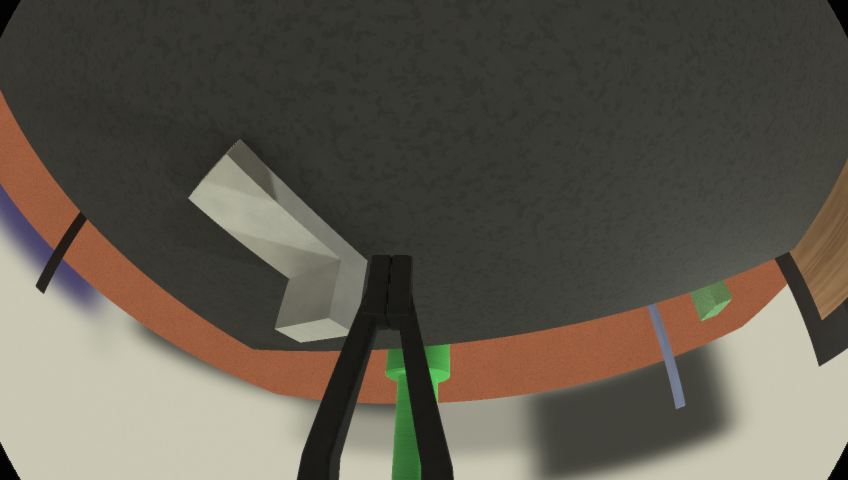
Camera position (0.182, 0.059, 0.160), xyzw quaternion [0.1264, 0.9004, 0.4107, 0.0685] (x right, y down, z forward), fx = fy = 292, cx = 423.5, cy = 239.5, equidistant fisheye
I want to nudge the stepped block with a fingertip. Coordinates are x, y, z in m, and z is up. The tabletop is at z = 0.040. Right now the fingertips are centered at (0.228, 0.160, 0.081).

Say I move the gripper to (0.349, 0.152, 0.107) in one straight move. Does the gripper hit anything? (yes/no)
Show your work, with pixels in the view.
Path of the gripper's tip: (393, 264) to (206, 316)
Height above the table: 0.041 m to 0.067 m
Nothing is in the way.
Answer: no

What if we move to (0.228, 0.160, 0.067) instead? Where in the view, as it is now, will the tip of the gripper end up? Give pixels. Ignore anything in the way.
(395, 241)

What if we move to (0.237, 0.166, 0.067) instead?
(382, 252)

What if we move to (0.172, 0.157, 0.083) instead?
(515, 244)
